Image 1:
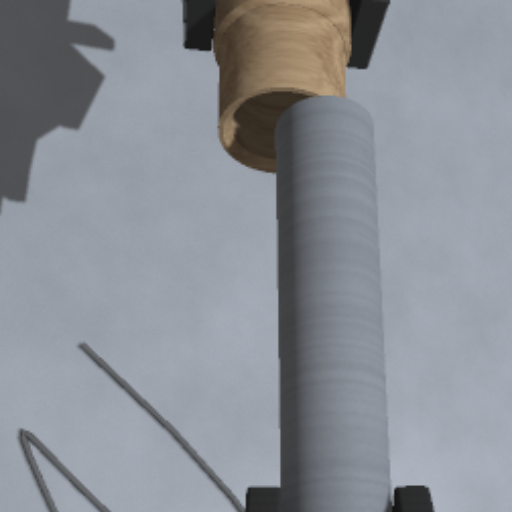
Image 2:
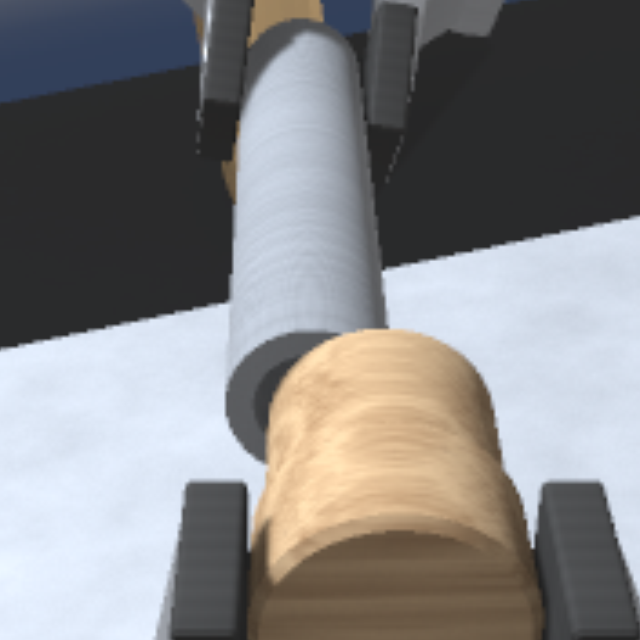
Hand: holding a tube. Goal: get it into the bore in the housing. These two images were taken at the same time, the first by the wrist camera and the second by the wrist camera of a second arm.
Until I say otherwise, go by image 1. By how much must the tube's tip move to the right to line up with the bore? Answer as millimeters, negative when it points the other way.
-9.8

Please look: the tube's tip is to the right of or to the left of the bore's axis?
right

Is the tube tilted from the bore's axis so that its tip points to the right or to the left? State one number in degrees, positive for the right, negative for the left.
-1

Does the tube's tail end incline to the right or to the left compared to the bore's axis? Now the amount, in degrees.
right, 1°

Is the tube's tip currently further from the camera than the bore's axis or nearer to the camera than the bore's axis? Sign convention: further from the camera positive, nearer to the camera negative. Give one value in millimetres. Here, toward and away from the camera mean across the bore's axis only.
-1.5

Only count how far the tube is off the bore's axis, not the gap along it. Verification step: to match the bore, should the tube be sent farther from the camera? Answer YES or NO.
YES
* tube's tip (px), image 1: (324, 129)
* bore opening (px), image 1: (282, 133)
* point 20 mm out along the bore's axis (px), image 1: (282, 208)
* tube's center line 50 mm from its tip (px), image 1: (330, 328)
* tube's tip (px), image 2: (310, 405)
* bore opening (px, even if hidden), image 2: (381, 426)
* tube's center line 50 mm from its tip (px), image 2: (305, 232)
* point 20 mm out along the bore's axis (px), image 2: (375, 347)
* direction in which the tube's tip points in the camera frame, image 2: [0.02, 0.60, -0.80]
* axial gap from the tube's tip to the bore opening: 0.4 mm
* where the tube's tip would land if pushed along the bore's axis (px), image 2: (310, 406)
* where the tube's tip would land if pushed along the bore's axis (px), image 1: (324, 128)

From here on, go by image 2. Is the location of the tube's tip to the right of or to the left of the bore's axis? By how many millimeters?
left, 9.3 mm

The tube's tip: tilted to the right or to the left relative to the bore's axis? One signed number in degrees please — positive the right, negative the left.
+1
